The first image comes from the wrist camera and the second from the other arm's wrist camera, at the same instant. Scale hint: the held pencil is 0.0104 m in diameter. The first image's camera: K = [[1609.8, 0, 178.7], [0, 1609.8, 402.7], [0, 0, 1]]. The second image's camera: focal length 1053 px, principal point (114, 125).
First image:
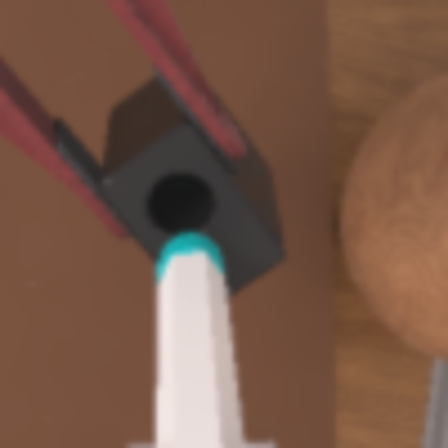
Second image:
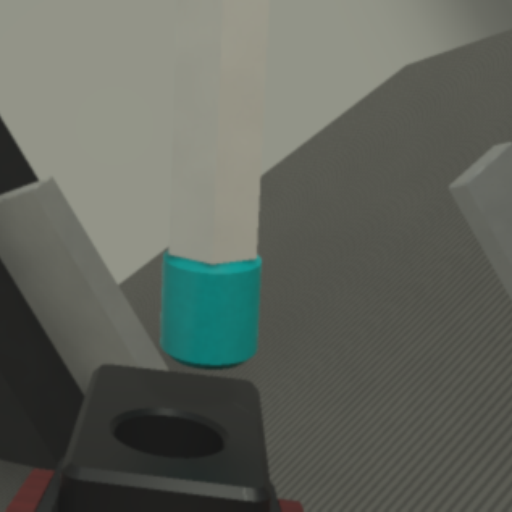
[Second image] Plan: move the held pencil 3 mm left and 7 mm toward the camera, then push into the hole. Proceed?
No. Tilt the held pencil's rear end 3° right and 4° away from the camera, pivoting on its leading end. Then make that move, and push it straight in.
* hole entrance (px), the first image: (181, 206)
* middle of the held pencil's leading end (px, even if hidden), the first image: (191, 262)
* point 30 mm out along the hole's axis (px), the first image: (181, 268)
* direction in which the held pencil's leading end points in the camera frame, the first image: [-0.01, -0.34, 0.94]
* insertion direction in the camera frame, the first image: [0.00, -0.43, 0.90]
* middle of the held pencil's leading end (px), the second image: (208, 353)
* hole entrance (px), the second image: (169, 431)
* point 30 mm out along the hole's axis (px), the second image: (197, 140)
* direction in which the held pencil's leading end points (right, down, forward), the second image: [-0.02, 0.98, 0.18]
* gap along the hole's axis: 6 mm
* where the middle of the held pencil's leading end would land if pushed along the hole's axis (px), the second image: (202, 408)
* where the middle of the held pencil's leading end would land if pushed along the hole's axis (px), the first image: (190, 250)
